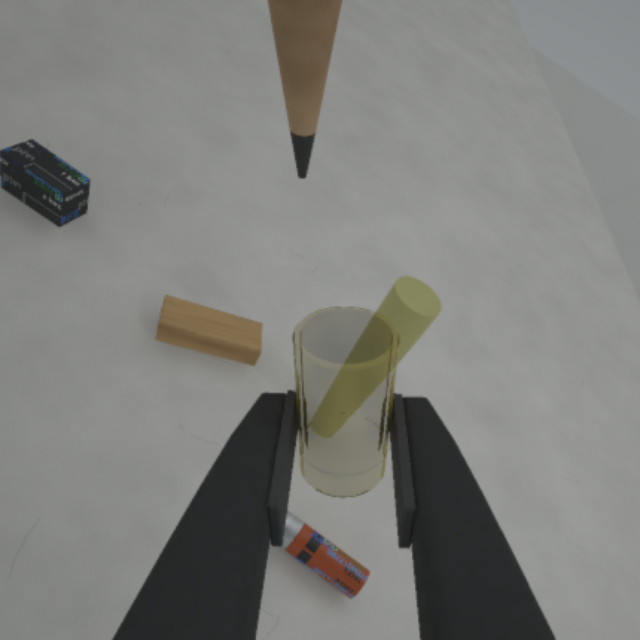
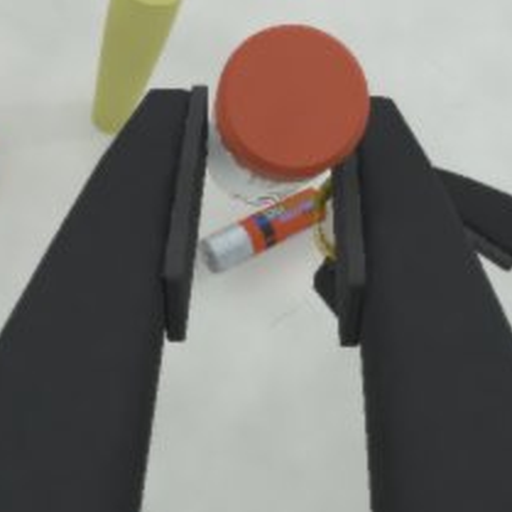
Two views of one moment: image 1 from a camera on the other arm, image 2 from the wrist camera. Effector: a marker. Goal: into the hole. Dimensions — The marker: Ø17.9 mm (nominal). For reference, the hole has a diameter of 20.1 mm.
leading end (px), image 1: [302, 176]
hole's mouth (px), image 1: [346, 334]
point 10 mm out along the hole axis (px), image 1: [347, 293]
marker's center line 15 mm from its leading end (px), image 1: [303, 101]
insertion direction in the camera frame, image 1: [-0.04, 0.69, 0.73]
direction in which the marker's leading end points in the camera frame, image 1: [-0.09, 0.56, 0.82]
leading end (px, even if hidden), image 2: [240, 175]
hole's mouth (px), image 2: [361, 213]
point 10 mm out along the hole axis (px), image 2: [363, 209]
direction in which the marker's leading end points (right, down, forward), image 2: [-0.12, 0.09, 0.99]
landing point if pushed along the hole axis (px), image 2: [249, 189]
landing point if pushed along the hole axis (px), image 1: [305, 274]
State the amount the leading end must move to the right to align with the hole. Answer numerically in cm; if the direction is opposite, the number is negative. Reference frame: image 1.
0.92
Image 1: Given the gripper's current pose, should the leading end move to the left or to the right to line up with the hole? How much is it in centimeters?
right, 0.92 cm
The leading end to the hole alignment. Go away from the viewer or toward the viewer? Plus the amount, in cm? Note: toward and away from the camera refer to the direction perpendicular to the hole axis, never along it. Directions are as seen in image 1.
toward, 2.52 cm
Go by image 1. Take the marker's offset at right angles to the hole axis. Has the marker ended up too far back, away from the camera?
Yes
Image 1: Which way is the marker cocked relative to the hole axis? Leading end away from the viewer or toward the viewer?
away
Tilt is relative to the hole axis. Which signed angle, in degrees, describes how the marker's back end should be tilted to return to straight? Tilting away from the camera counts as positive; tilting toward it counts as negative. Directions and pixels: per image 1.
+9°
